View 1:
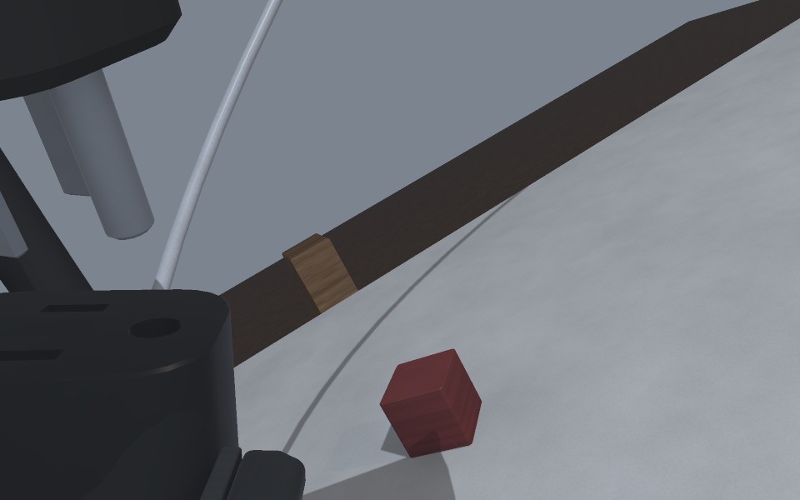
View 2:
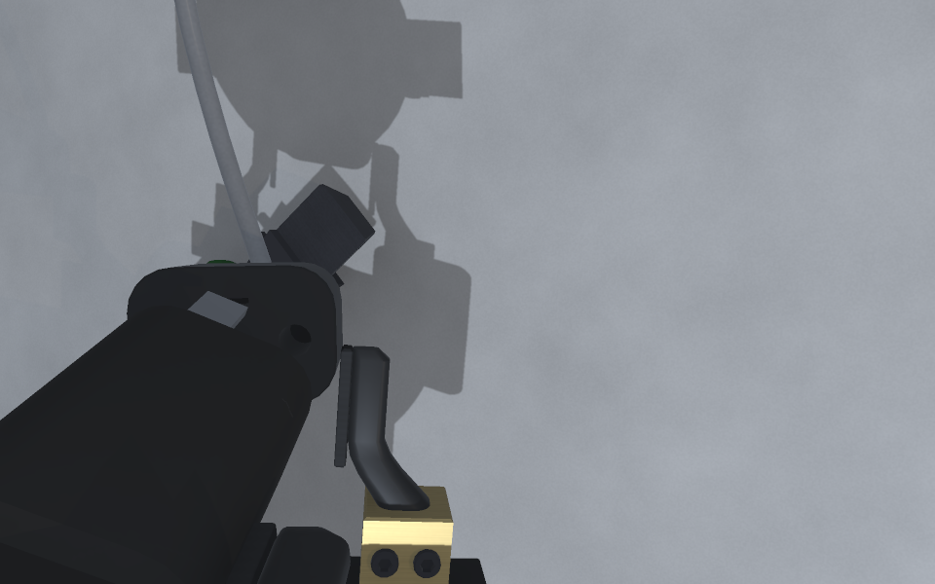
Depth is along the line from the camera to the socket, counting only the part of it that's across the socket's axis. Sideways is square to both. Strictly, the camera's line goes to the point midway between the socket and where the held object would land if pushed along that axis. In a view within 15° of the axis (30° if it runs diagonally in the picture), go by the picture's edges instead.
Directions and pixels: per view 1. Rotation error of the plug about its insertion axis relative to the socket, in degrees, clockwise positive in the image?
+24

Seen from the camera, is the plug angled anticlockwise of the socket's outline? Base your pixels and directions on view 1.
No

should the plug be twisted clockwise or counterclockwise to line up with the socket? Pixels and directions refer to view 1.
counterclockwise

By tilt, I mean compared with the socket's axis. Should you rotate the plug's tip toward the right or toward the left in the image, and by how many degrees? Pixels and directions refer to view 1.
Toward the left, 13°

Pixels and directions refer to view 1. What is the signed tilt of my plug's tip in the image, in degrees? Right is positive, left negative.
13°

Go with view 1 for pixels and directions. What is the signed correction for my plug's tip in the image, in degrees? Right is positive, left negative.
-13°

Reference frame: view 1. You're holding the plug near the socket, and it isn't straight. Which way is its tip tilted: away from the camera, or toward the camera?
away
